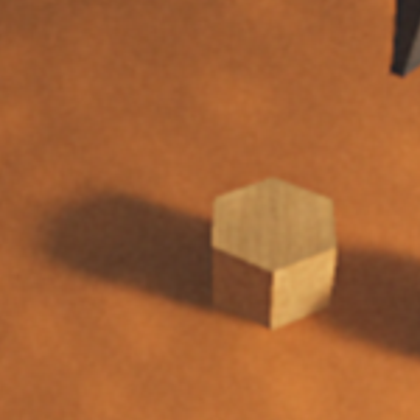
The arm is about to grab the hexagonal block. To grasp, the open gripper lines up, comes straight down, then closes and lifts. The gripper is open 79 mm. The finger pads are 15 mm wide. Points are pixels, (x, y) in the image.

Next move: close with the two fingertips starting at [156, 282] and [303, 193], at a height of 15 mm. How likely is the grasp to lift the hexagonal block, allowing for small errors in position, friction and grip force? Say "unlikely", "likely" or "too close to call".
too close to call
